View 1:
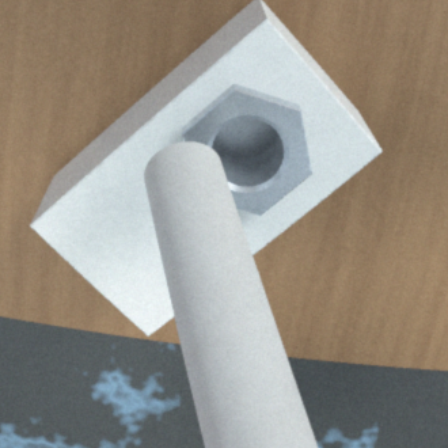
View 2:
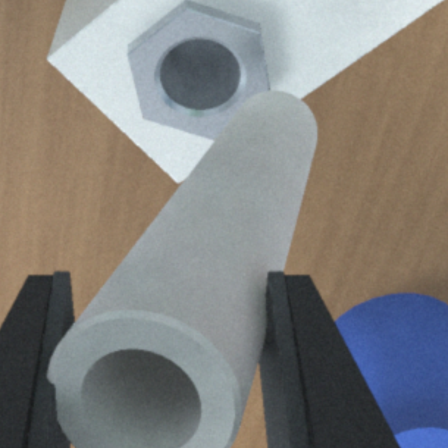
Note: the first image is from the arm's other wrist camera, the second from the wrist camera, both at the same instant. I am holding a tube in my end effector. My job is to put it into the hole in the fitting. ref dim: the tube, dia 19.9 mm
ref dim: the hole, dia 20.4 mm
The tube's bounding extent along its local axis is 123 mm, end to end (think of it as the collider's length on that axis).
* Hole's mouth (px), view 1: [247, 154]
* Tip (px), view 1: [183, 172]
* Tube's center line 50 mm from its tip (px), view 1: [226, 327]
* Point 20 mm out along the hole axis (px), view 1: [251, 181]
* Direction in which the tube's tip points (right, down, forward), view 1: [-0.22, -0.59, 0.78]
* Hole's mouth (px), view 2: [200, 77]
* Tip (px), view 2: [274, 132]
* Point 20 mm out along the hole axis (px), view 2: [200, 119]
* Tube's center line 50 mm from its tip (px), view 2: [245, 193]
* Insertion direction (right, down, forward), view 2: [0.03, -0.58, 0.81]
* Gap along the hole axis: 20.7 mm
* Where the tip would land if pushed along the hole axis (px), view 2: [268, 88]
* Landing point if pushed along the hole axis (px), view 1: [185, 145]

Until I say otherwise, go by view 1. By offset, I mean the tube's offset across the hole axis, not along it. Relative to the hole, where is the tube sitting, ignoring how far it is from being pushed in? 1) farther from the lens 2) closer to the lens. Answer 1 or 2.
2

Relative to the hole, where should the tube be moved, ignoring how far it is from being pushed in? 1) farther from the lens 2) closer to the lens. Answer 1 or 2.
1

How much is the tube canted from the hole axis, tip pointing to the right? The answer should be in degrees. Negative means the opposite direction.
-11

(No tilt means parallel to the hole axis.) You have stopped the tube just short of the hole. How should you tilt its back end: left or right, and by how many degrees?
Left, 11°

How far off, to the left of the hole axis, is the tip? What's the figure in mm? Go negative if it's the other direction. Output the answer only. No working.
17.2

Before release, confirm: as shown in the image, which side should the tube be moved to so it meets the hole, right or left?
Right

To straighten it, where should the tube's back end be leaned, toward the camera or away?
It should be leaned toward the camera.

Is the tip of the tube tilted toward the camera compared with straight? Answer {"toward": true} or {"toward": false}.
{"toward": true}

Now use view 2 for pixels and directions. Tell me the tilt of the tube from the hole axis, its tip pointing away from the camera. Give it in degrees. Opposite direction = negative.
21

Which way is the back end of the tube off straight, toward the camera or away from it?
Toward the camera, by 21°.
